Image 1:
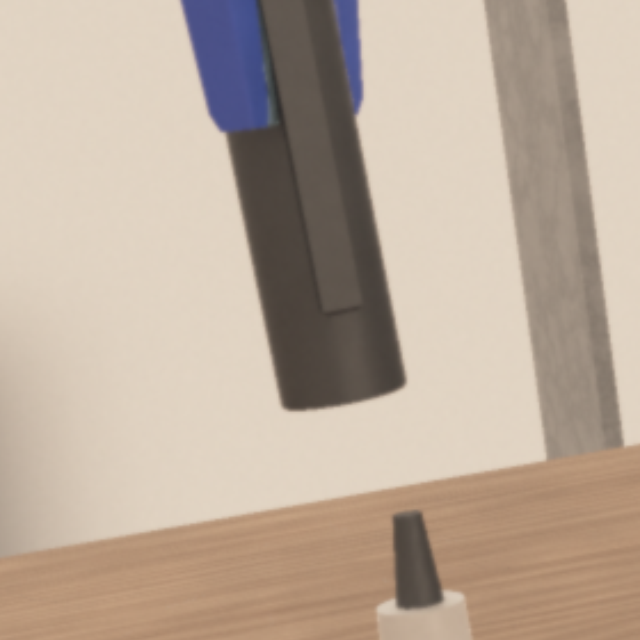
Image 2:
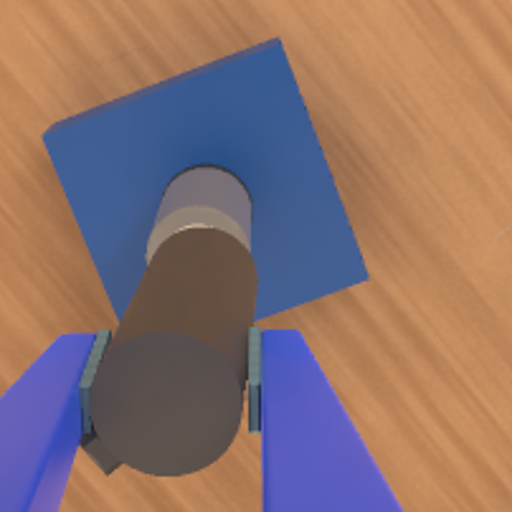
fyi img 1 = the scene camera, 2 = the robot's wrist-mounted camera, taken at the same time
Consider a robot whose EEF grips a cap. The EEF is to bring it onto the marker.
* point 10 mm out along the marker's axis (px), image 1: (392, 415)

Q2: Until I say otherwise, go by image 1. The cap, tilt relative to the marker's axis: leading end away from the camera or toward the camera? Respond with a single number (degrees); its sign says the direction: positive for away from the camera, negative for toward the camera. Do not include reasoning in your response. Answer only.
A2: 0
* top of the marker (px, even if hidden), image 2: (190, 303)
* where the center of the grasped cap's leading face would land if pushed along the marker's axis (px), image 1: (362, 511)
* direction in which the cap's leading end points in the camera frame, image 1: [0.18, 0.97, 0.18]

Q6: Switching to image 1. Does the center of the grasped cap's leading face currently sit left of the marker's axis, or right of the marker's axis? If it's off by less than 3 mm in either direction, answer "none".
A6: left

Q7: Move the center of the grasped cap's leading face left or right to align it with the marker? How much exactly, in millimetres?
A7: right, 4 mm
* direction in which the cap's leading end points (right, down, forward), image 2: [0.08, -0.17, 0.98]
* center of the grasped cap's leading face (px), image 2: (202, 280)
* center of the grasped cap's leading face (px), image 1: (344, 396)

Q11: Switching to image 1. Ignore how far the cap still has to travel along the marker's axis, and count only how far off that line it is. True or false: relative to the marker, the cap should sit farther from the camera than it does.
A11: False

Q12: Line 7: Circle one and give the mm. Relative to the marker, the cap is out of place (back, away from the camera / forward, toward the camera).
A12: Back, away from the camera, 5 mm
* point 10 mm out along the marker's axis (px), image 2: (186, 326)
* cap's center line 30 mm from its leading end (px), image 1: (286, 101)

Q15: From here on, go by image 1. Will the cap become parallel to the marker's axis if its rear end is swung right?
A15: yes

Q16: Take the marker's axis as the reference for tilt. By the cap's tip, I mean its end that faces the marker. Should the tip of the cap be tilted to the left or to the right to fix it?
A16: The tip should be tilted to the left.
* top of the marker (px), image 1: (407, 513)
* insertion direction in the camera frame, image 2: [0.05, -0.20, 0.98]
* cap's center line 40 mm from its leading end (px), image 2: (171, 385)
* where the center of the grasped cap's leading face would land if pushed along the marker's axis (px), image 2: (206, 255)

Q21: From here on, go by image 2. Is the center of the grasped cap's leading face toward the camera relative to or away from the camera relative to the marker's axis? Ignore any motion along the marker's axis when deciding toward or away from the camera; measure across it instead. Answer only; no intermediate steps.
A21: toward
